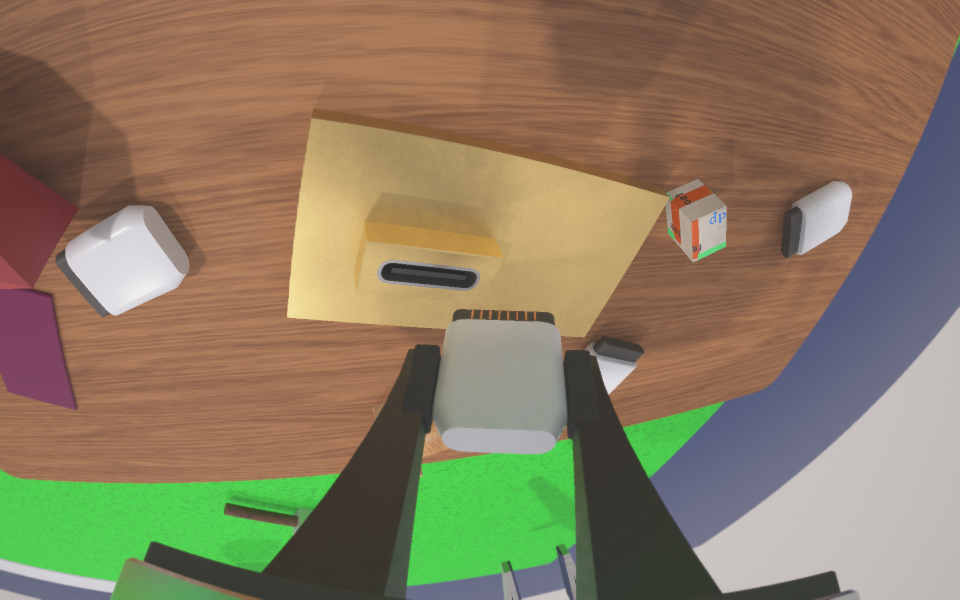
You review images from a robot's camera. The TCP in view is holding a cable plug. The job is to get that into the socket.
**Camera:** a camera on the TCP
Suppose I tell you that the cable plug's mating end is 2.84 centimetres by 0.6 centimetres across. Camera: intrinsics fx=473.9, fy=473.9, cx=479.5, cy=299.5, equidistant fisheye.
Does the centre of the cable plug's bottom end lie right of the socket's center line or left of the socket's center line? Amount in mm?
right, 16 mm
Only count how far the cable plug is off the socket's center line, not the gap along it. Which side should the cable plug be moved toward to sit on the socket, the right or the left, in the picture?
left
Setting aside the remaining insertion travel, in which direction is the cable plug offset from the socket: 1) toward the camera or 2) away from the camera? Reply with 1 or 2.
2
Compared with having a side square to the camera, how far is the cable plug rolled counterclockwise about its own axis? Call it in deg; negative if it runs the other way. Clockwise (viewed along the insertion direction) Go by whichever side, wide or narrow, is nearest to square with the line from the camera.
0
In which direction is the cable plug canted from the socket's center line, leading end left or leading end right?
right
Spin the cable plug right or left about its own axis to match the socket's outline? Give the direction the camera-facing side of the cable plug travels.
right
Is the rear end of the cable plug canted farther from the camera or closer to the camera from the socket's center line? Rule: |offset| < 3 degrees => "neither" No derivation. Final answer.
closer
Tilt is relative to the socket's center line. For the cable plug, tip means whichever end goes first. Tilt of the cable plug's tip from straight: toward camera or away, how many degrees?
Away, 8°
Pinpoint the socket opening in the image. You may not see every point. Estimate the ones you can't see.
[430, 275]
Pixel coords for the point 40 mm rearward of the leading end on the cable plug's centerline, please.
[499, 437]
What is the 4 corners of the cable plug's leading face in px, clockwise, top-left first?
[452, 308], [555, 311], [553, 327], [453, 324]
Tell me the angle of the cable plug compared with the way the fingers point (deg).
0 degrees
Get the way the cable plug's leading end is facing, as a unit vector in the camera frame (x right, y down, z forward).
[0.06, -0.63, 0.78]
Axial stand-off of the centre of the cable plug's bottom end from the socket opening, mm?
17 mm
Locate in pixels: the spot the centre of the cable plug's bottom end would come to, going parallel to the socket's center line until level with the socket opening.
[488, 279]
